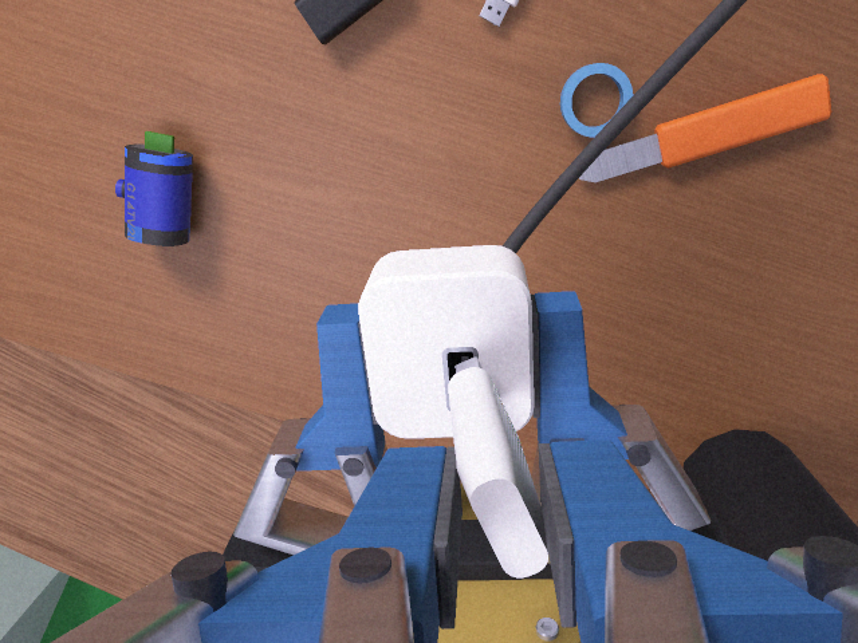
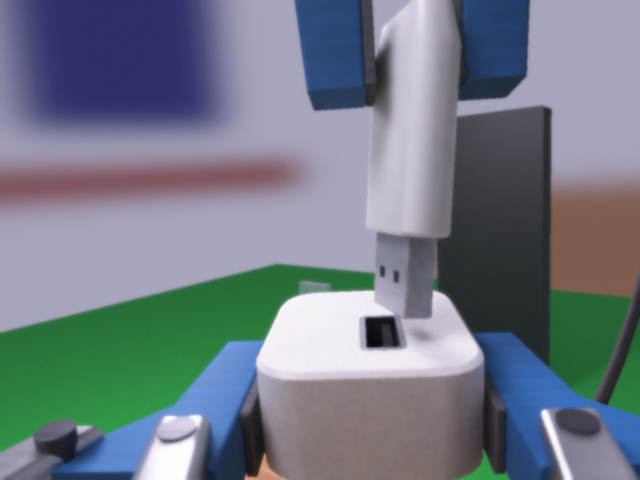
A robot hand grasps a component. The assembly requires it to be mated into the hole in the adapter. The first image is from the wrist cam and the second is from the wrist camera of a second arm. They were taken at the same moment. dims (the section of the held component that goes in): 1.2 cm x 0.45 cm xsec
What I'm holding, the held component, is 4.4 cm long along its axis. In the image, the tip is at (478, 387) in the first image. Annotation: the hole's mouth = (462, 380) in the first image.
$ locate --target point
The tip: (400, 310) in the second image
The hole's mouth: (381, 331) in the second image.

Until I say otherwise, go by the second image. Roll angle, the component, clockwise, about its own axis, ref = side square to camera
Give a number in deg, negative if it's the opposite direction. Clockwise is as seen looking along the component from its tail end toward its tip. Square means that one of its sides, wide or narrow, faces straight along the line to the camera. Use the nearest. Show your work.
Across its tip, its midline runs from (387, 310) to (413, 309)
Square to the camera, that would run from (386, 309) to (415, 311)
So it's rolled about 25° anticlockwise
Answer: -25

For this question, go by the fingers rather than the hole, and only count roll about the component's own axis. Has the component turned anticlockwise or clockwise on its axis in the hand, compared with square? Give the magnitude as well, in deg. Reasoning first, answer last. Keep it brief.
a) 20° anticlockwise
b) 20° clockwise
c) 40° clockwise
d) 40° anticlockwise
Across its tip, its midline runs from (387, 310) to (413, 309)
Square in the fingers, that would run from (386, 309) to (415, 310)
So it's rolled about 20° anticlockwise
Answer: a

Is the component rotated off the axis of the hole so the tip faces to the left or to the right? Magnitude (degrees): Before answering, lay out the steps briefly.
Tip at (400, 310)
30 mm back along its center line: (410, 114)
If it were straight, that would be at (394, 111)
The difference has a component of 17.3 px to the right
At about 6.87 px/mm, that's 17.3 / 6.87 = 2.5 mm
Its tail end leans asin(2.5 / 30) = 5° that way, so its tip points to the left
Answer: Left, 5°

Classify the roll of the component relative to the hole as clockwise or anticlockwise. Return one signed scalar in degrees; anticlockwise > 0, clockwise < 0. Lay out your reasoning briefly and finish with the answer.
Across its tip, its midline runs from (387, 310) to (413, 309)
Matched to the hole, that would run from (386, 309) to (415, 310)
So it's rolled about 20° anticlockwise
Answer: 20

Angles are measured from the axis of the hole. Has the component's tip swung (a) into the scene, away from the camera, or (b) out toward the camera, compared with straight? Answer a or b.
b

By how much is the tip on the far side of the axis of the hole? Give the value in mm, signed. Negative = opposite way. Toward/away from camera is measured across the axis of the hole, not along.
0.4

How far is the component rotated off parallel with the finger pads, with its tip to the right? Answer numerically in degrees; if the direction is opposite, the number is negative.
-5
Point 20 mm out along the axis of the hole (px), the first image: (459, 440)
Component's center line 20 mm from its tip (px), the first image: (489, 436)
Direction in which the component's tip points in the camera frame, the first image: [-0.03, -0.29, 0.96]
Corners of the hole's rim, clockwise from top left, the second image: (364, 317), (394, 316), (401, 347), (366, 348)
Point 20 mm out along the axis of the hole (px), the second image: (376, 205)
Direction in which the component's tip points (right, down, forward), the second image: [-0.04, 1.00, 0.08]
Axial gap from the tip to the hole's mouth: 3.3 mm
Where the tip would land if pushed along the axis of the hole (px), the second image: (401, 330)
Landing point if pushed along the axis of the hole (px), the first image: (478, 378)

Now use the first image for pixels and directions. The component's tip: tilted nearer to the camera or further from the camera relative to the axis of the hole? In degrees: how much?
Further, 8°
